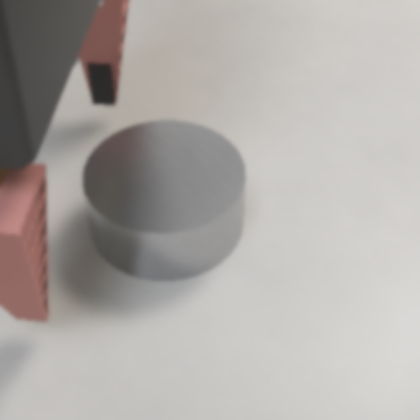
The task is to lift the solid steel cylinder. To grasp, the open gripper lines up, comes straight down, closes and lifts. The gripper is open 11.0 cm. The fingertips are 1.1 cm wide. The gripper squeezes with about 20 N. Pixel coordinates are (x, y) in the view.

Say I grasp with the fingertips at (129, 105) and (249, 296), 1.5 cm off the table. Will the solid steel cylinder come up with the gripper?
Yes
